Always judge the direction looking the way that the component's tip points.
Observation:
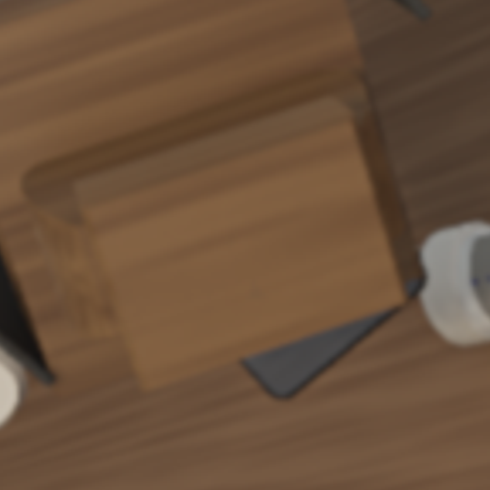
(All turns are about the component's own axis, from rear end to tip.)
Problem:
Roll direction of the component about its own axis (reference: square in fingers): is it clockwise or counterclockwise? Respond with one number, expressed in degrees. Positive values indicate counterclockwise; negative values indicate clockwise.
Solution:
27

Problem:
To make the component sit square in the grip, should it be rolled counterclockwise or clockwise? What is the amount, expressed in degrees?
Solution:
27° clockwise
